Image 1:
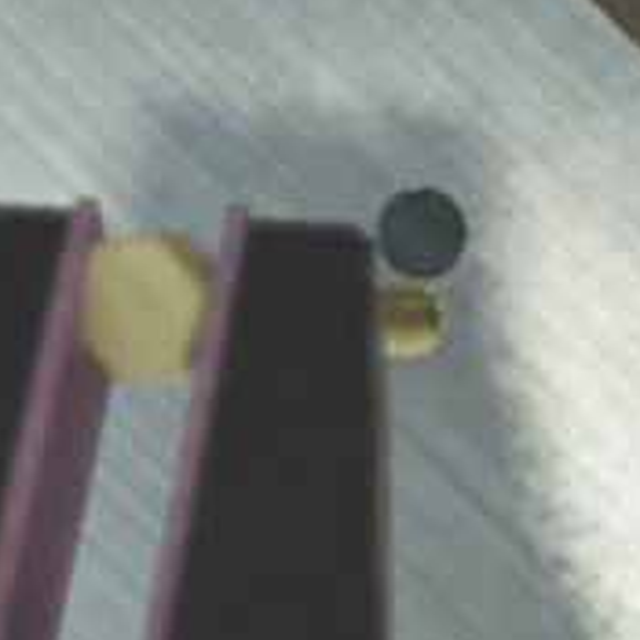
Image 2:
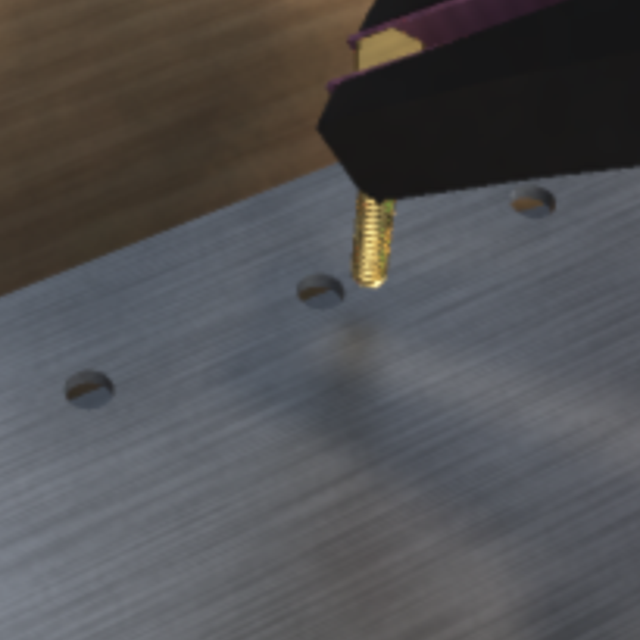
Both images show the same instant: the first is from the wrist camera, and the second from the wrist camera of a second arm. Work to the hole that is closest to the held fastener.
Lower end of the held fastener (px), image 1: [411, 319]
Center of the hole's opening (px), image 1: [421, 233]
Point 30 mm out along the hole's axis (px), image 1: [293, 220]
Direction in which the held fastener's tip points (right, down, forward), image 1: [0.31, -0.03, 0.95]
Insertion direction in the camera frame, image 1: [0.12, -0.06, 0.99]
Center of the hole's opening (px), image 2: [320, 291]
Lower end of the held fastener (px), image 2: [368, 272]
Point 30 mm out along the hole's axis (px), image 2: [364, 3]
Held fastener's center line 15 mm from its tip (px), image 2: [379, 163]
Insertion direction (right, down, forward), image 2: [0.00, 0.63, 0.78]
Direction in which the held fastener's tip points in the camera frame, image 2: [0.08, 0.49, 0.87]
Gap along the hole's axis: 3 mm
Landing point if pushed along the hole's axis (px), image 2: [363, 300]
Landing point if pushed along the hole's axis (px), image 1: [422, 318]
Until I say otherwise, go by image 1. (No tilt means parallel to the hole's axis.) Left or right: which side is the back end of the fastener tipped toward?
Left
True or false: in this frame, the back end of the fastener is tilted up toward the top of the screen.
True
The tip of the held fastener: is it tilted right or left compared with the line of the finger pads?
Right
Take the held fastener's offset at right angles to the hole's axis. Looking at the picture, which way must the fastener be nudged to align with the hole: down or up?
Up
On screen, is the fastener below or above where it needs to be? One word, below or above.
below
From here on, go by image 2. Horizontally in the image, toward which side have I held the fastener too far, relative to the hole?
The right.
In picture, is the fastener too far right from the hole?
Yes
